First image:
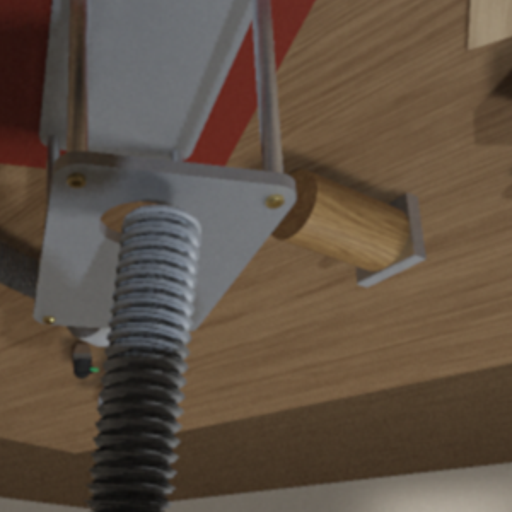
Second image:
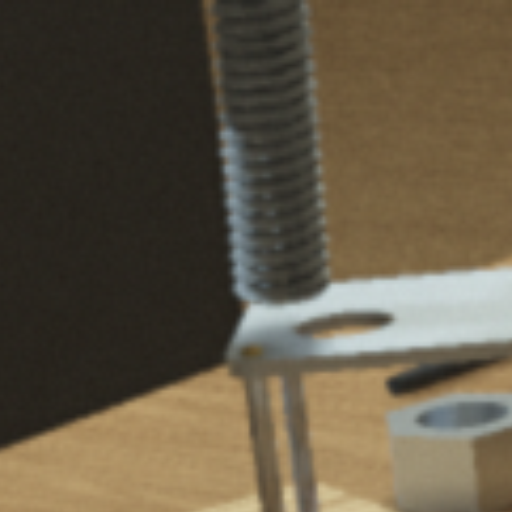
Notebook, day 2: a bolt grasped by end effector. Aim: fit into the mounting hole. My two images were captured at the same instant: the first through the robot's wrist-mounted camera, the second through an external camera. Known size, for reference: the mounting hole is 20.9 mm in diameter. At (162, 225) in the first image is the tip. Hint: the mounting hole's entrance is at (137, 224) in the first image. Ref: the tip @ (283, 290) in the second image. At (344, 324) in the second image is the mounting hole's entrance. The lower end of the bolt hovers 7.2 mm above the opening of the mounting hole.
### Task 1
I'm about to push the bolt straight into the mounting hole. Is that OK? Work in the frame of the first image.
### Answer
Not yet. Tilt the bolt's back end 7° right, pivoting on its tip. Move the bolt 6.2 mm left and 10.9 mm away from the camera. Then push it straight in.
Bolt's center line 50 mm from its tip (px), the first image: (138, 423)
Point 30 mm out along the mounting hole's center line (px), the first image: (138, 330)
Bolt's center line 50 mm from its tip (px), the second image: (262, 46)
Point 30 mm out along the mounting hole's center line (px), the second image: (326, 176)
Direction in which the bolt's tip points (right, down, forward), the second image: [0.05, 0.84, 0.54]
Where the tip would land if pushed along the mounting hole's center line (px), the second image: (287, 324)
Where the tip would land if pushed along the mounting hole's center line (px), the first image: (161, 199)
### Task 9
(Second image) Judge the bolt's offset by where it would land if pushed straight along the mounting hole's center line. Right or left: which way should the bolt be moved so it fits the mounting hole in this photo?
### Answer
right
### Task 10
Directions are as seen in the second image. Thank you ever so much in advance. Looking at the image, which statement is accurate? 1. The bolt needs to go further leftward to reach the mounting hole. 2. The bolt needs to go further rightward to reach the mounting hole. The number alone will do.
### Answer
2
